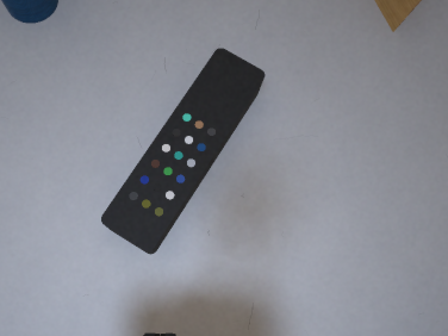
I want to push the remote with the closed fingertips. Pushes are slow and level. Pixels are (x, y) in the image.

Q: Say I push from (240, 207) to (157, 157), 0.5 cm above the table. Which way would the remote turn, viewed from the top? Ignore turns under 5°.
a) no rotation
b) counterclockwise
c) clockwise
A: c
